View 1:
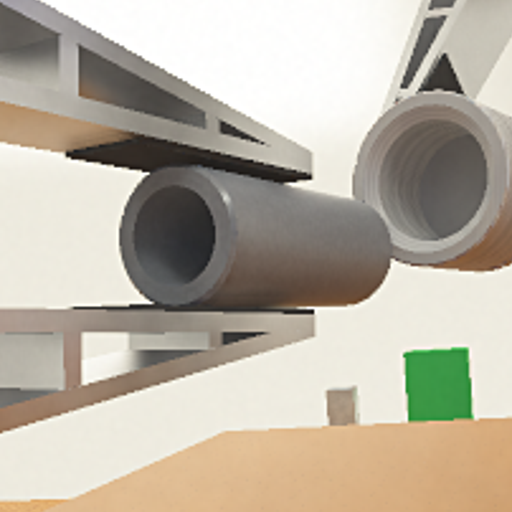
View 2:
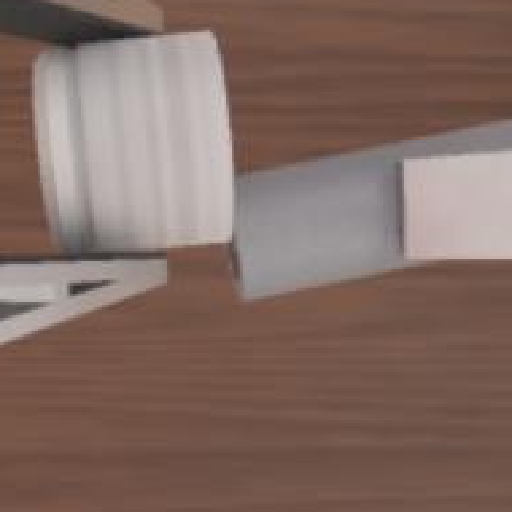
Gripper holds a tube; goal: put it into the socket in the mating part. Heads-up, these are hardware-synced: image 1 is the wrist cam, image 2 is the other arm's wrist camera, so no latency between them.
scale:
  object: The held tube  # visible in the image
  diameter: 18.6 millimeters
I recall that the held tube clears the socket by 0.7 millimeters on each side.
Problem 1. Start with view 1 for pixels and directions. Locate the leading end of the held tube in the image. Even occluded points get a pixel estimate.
(342,252)
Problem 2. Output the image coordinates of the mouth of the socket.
(425,178)
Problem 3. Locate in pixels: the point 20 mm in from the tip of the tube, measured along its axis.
(284,246)
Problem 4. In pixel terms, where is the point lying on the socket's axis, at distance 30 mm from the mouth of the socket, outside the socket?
(326,152)
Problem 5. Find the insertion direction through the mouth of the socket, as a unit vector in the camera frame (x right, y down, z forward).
[0.55, -0.02, 0.83]
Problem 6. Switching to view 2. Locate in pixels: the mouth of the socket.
(219,137)
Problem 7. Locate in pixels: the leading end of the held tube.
(229,240)
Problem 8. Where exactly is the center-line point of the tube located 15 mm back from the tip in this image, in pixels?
(327,220)
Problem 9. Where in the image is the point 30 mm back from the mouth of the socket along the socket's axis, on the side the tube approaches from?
(436,114)
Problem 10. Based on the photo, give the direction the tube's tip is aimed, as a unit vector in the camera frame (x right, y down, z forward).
[-0.98, 0.20, -0.01]
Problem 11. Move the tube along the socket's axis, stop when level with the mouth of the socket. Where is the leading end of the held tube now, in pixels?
(222,241)
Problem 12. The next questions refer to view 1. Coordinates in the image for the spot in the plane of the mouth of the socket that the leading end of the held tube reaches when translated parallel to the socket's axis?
(345,252)
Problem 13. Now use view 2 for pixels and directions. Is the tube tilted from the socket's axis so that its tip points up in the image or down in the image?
Down
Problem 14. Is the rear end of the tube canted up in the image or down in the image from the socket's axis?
Up
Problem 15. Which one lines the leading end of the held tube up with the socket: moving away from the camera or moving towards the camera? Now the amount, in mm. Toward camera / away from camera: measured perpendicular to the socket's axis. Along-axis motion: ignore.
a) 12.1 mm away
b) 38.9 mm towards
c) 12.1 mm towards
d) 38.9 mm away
c
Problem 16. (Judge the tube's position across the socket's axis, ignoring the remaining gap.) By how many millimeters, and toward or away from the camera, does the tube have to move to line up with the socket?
12.1 mm toward the camera.
